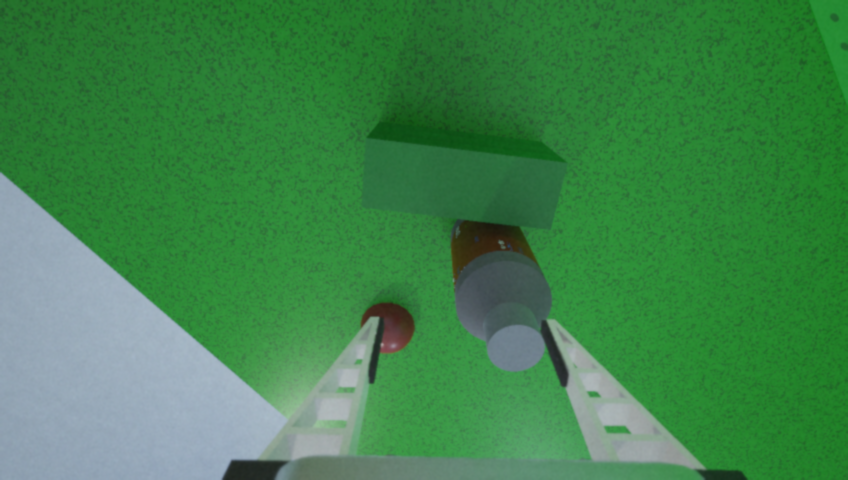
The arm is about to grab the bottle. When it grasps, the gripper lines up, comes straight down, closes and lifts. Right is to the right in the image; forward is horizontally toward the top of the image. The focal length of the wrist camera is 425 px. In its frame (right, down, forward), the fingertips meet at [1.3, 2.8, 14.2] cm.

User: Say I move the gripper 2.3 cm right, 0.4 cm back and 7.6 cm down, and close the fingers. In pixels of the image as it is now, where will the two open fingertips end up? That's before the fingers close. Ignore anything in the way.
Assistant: [447, 243] and [552, 244]

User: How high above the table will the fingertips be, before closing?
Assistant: 11.3 cm

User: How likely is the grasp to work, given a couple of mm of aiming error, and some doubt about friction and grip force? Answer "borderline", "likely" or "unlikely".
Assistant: unlikely

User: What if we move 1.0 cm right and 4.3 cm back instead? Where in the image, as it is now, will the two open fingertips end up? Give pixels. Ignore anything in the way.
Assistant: [415, 419] and [555, 422]

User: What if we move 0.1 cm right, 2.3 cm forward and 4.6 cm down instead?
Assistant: [396, 212] and [522, 213]

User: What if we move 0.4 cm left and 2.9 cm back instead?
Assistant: [376, 389] and [520, 392]

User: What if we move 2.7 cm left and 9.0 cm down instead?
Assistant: [352, 224] and [451, 225]
